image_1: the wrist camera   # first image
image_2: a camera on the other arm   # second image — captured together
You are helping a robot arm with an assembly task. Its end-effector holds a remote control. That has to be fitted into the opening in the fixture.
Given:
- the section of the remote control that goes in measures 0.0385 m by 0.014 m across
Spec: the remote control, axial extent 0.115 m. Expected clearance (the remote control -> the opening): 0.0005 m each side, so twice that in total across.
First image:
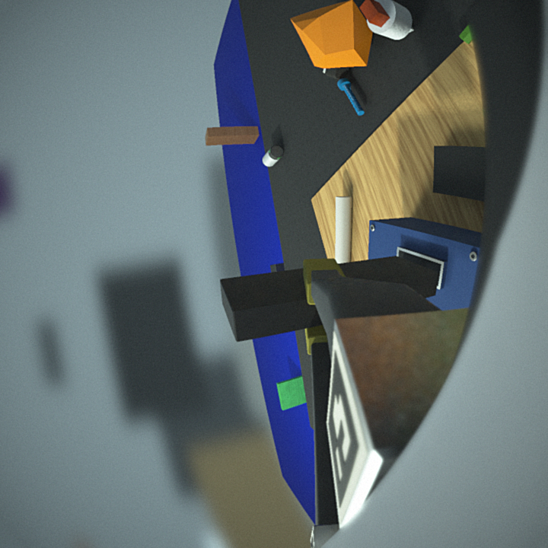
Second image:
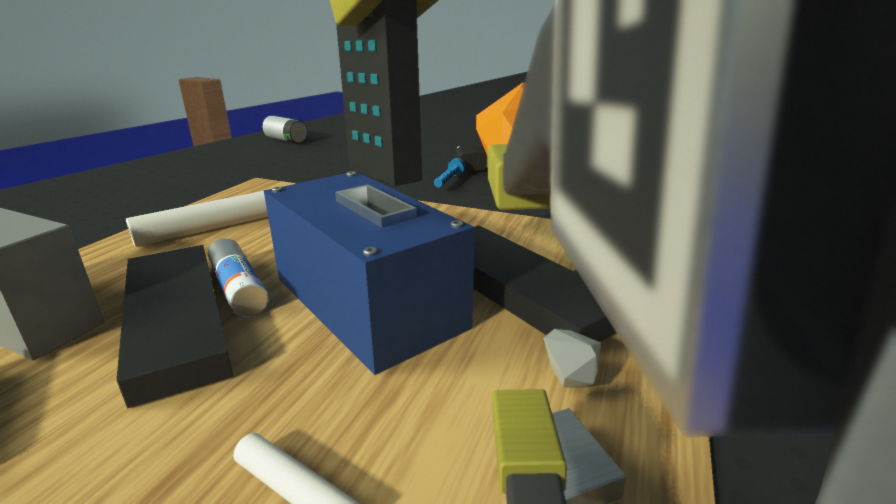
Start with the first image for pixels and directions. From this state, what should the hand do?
Swing the remote control's tail end 3° toward the bottom of the picture, pivoting on its leading end. Move the remote control 4.2 mm toward the top of the picture and 9.2 mm to the far side. Then push it straight in.
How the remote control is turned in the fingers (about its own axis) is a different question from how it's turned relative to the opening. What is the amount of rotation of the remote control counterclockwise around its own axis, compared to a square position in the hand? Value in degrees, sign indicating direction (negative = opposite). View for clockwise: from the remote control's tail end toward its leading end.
0
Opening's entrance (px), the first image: x=417, y=266
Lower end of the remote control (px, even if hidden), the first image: x=415, y=274
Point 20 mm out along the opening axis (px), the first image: x=398, y=271
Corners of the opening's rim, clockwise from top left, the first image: x=398, y=249, x=441, y=264, x=438, y=286, x=397, y=269
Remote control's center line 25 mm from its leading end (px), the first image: x=386, y=279
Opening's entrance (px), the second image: x=373, y=199
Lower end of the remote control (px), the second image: x=384, y=175
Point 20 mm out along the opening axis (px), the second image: x=370, y=157
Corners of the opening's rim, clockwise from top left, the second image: x=340, y=192, x=366, y=186, x=410, y=207, x=382, y=215
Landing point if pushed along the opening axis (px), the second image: x=386, y=205
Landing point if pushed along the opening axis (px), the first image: x=428, y=270
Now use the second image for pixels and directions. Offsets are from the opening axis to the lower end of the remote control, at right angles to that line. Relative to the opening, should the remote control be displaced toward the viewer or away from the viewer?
Away from the viewer
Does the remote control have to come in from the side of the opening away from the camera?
No
